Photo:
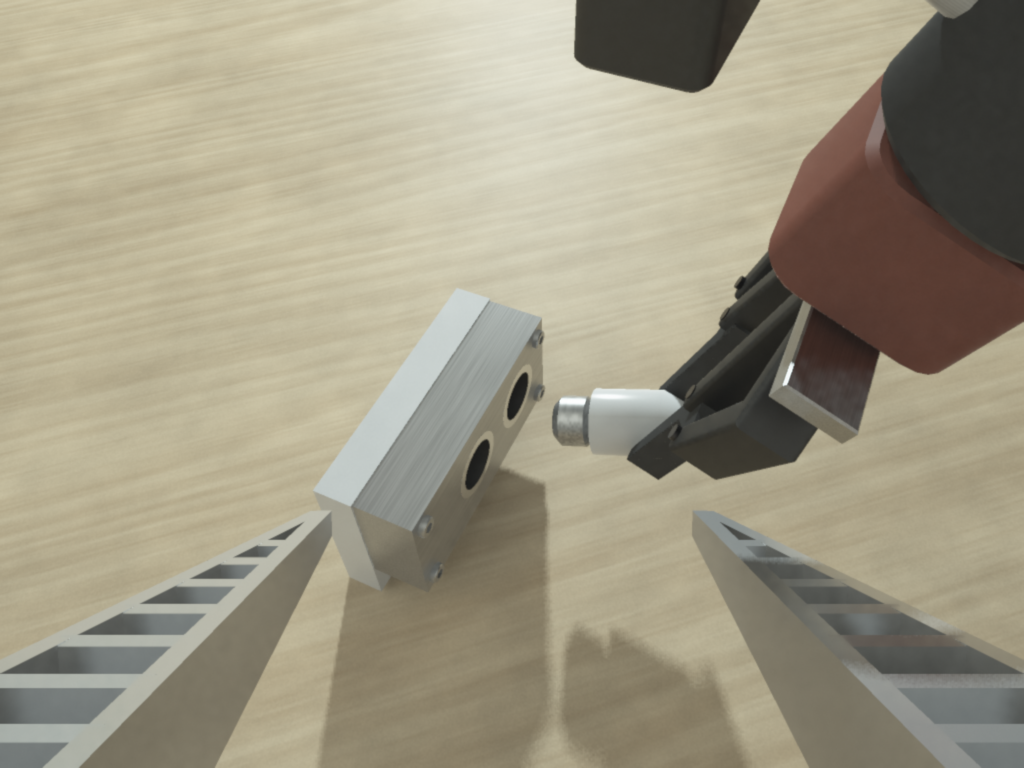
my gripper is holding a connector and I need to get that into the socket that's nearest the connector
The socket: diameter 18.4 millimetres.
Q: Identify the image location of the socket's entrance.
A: (517, 396)

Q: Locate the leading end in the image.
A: (556, 420)

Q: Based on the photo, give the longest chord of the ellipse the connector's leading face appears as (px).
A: 35 px

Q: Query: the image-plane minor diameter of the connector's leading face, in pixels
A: 9 px

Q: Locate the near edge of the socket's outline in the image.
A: (510, 393)

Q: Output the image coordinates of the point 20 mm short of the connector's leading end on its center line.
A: (612, 422)

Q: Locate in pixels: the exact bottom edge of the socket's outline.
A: (509, 420)

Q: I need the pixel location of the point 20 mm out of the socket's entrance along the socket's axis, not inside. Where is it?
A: (569, 414)

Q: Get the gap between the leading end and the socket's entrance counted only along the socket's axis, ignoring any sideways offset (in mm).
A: 16.9 mm

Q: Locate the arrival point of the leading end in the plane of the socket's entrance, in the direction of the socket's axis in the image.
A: (513, 404)

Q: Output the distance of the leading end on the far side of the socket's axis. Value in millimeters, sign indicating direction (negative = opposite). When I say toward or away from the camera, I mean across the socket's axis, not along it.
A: -1.9

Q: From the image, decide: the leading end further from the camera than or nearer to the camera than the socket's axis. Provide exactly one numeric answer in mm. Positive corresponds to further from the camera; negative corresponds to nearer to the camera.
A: -1.9

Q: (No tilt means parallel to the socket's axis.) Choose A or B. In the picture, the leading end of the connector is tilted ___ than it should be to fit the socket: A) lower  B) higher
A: A

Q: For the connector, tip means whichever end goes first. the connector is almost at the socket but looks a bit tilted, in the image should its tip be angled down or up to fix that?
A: its tip should be angled up.

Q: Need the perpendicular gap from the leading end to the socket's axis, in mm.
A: 4.0 mm

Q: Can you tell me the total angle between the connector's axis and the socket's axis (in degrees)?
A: 17°
